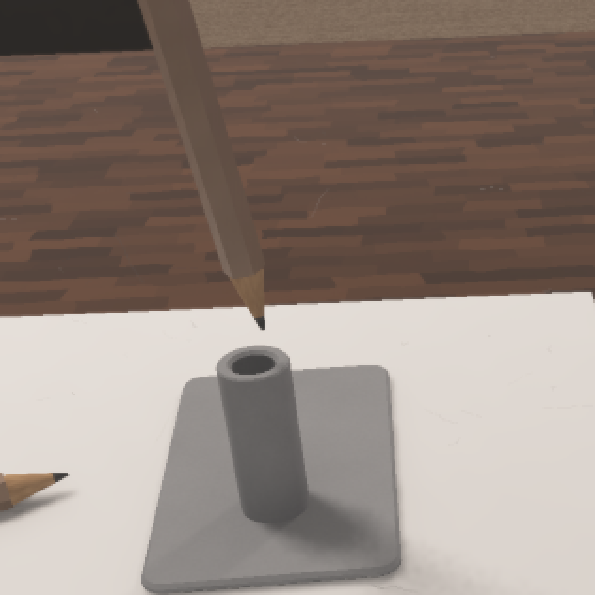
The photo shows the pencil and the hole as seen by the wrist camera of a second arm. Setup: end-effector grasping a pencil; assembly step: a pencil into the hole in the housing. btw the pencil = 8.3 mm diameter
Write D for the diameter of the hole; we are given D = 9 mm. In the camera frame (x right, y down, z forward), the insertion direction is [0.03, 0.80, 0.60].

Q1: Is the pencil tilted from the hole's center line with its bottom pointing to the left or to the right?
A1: Right
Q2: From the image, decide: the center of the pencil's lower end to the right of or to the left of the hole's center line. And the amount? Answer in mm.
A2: 3.1 mm right
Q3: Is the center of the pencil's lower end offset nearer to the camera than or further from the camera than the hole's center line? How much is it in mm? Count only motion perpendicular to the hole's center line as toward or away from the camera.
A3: 0.3 mm further
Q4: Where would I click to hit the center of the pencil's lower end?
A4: (263, 329)
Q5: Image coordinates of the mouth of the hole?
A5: (252, 362)
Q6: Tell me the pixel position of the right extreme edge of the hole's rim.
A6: (275, 359)
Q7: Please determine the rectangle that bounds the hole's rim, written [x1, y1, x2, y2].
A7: [230, 351, 275, 373]
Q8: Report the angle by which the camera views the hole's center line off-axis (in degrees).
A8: 62
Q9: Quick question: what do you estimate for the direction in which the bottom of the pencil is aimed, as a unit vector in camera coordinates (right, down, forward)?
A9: [0.15, 0.77, 0.62]
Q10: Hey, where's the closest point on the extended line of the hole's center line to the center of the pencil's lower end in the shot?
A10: (247, 332)
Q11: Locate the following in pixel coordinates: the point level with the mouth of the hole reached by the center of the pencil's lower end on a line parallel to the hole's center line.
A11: (267, 359)
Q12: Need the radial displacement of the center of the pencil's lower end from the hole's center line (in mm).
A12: 3.1
